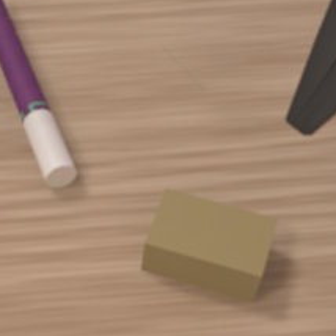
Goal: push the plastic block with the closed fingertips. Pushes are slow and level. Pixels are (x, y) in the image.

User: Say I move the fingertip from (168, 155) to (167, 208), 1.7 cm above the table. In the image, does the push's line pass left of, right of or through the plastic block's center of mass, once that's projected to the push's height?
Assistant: Left of it

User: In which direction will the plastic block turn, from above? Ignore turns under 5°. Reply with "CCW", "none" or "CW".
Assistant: CCW
